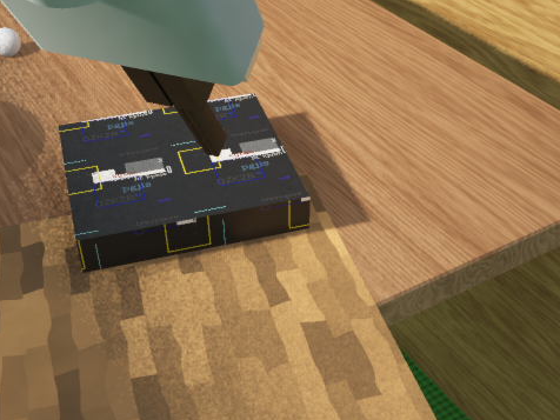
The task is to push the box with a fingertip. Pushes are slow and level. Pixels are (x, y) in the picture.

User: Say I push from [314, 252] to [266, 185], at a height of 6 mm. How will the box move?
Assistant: It slides, and turns counterclockwise by about 20° (seen from above).
